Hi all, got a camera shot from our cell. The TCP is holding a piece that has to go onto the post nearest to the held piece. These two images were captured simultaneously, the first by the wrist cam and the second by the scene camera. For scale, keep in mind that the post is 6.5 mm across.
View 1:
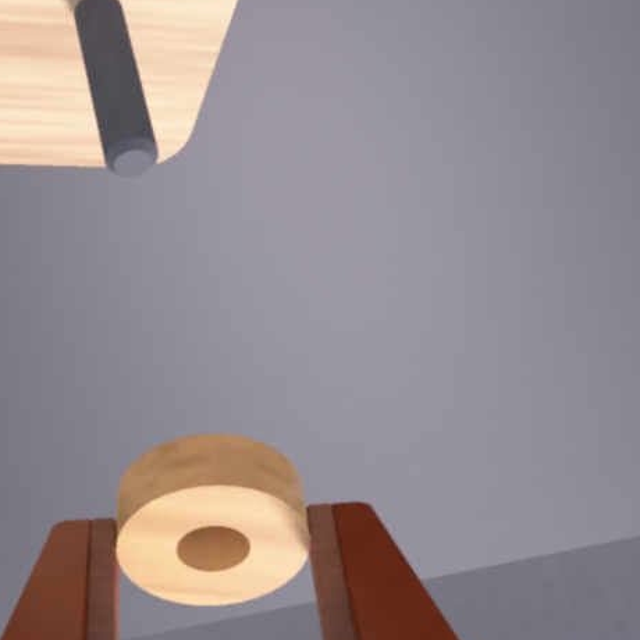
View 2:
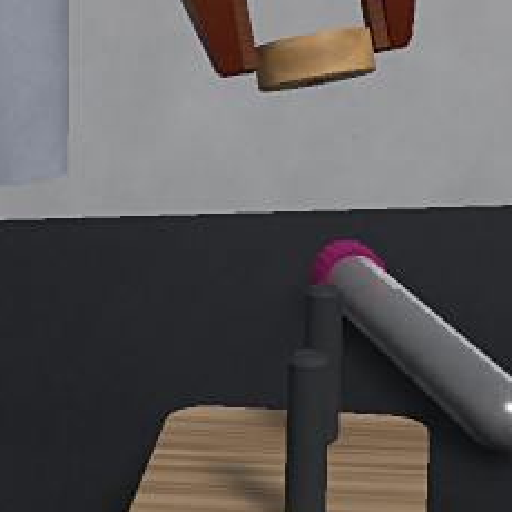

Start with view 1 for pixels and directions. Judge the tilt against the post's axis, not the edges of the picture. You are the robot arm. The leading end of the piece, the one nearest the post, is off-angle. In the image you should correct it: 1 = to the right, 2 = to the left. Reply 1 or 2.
2
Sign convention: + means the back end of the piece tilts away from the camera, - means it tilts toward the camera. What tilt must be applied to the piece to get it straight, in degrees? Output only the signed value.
+17.1
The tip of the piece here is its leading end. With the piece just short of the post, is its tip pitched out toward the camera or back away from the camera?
Back away from the camera
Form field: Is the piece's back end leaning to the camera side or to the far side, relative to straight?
The back end leans 17.1° to the camera side.
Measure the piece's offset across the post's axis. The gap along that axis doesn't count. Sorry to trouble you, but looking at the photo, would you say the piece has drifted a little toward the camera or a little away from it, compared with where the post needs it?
away
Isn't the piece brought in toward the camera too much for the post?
No
